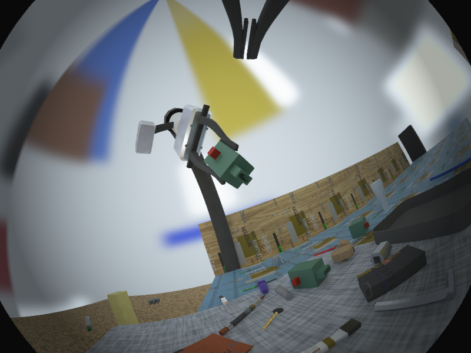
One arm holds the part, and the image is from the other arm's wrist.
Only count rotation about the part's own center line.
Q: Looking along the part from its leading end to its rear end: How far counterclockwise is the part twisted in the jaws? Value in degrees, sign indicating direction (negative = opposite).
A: -25
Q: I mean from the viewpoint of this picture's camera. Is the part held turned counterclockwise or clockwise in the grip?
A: clockwise
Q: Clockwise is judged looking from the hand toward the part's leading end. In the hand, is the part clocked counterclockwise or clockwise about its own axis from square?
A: counterclockwise
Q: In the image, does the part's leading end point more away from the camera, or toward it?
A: toward
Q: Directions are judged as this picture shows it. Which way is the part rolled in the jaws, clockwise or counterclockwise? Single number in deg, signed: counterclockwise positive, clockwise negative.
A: -25
